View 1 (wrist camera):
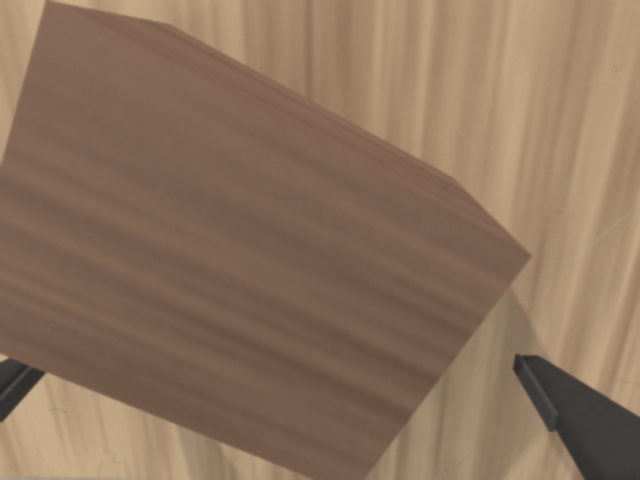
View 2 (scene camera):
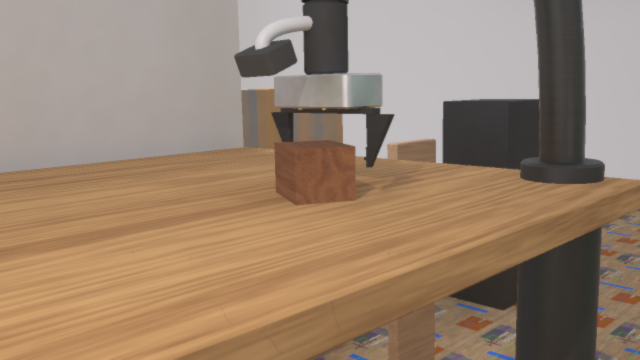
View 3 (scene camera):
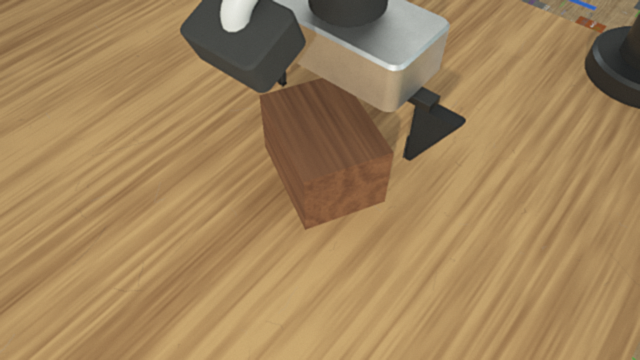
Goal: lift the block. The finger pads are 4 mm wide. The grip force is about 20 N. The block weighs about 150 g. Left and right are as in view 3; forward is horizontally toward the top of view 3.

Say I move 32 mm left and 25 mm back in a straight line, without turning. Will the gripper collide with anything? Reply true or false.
true
